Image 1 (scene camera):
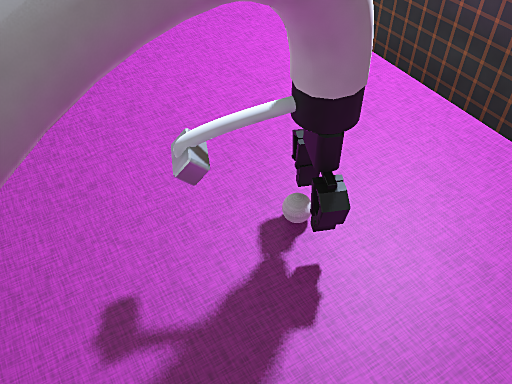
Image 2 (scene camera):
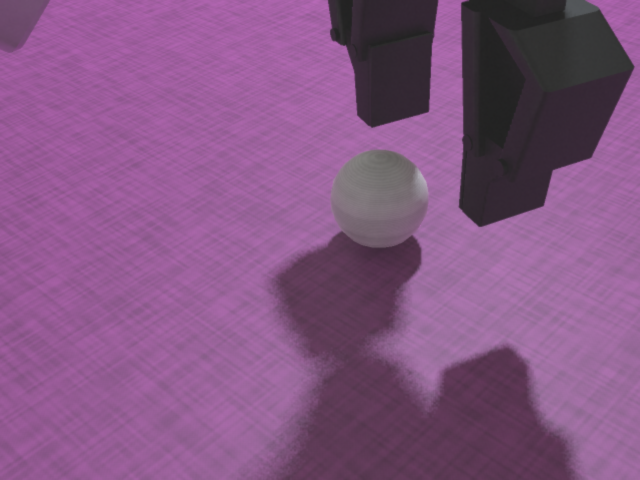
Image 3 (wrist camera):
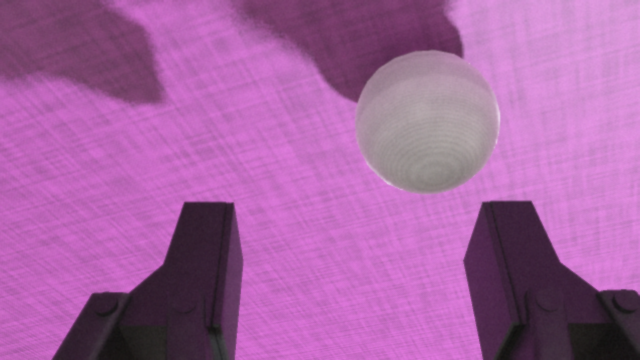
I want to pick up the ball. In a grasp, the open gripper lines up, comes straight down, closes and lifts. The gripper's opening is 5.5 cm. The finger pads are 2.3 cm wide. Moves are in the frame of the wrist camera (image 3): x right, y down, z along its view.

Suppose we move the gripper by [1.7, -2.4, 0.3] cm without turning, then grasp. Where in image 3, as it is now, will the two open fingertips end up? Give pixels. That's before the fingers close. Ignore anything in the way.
[310, 131] and [538, 131]

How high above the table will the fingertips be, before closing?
2.0 cm

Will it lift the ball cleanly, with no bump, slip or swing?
Yes
